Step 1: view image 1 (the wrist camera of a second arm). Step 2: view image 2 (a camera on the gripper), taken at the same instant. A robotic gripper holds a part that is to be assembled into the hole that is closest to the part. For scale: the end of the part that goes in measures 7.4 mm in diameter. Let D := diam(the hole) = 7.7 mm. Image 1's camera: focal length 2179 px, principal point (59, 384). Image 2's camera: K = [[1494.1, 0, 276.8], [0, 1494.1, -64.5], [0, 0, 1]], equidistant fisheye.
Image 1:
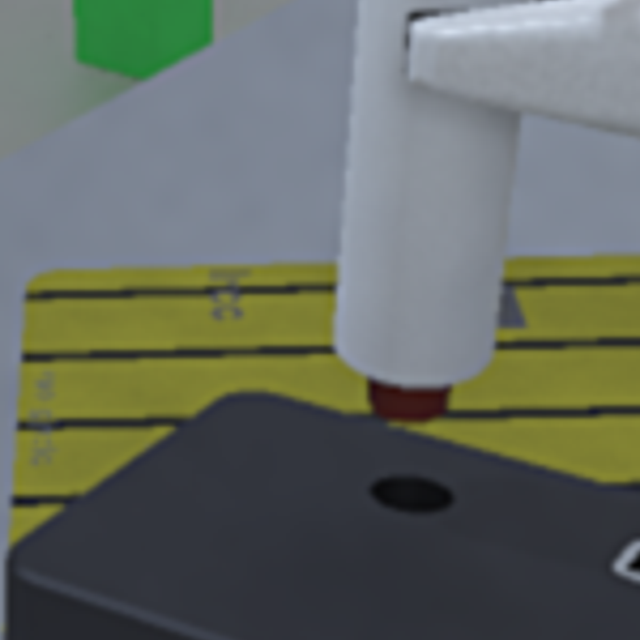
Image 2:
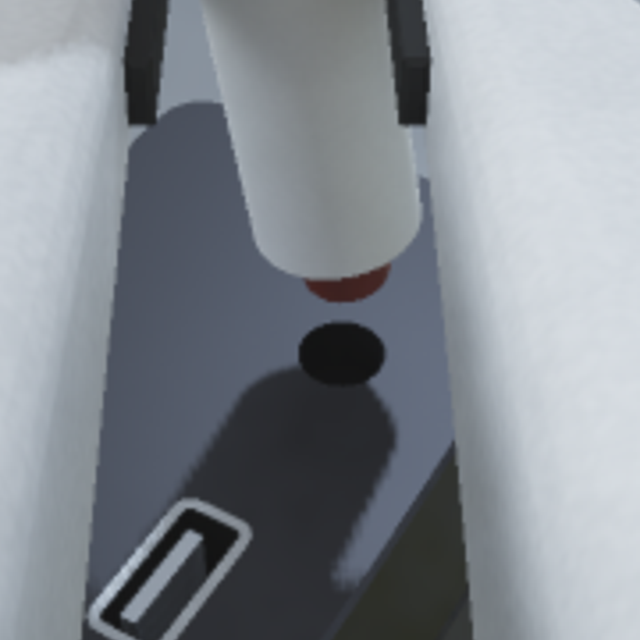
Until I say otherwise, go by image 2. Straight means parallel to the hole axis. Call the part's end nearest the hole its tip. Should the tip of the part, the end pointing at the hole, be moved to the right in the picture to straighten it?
No
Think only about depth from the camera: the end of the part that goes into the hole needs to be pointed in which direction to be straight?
Away from the camera
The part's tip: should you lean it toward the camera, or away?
away
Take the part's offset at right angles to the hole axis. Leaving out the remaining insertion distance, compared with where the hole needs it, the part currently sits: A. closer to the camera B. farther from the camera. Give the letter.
B
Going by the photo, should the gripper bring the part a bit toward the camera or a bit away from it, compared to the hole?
A bit toward the camera, 1.2 mm.
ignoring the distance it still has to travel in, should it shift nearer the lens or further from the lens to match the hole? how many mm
nearer the lens, 1.2 mm
